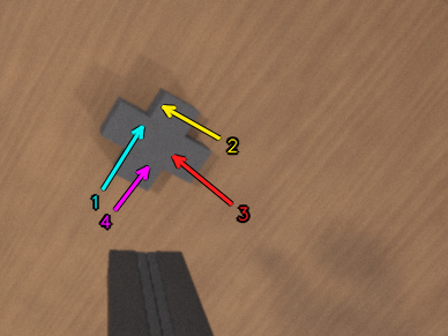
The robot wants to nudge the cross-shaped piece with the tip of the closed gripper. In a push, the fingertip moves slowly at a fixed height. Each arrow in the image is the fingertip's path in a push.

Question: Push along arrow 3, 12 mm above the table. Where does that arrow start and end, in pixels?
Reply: From (231, 203) to (174, 157)

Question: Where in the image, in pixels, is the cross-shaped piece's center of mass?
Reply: (154, 139)

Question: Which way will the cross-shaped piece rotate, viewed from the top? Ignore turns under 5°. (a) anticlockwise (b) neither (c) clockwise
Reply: b
